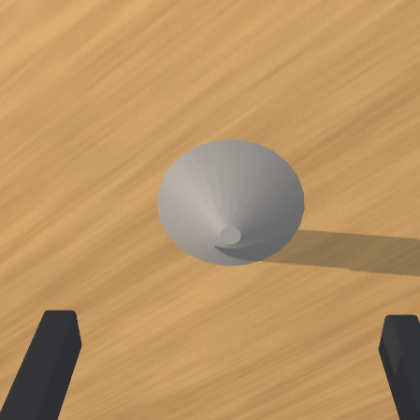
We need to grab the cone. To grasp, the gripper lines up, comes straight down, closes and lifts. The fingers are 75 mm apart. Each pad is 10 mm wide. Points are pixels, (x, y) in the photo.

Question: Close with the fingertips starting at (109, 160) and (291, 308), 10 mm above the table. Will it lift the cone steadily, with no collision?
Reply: No
